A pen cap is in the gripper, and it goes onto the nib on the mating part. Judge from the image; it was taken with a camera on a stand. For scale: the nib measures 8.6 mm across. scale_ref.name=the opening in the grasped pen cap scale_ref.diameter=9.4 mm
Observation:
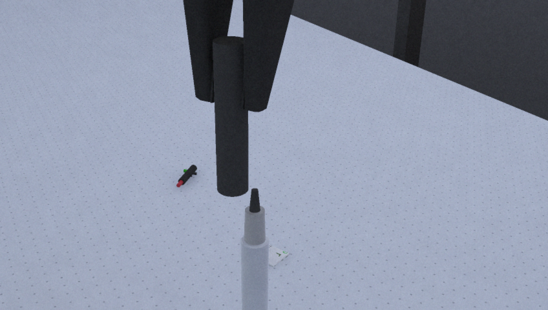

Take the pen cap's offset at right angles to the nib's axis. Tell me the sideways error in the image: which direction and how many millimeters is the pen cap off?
Left, 8 mm
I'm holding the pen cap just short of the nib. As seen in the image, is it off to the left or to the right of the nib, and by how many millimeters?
To the left, 8 mm
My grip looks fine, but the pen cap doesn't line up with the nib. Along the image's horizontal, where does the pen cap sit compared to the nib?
To the left of it.
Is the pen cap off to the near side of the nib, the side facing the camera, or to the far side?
near
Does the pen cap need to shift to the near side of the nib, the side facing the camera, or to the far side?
far
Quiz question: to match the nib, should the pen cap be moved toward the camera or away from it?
Away from it
